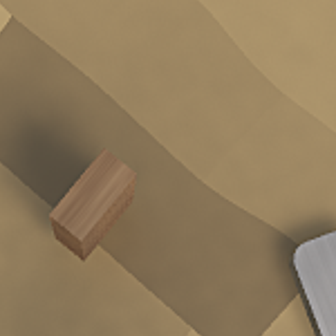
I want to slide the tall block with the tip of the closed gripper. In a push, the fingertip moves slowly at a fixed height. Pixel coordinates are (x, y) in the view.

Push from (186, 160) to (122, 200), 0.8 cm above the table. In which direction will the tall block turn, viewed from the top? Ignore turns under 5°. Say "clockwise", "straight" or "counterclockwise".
straight
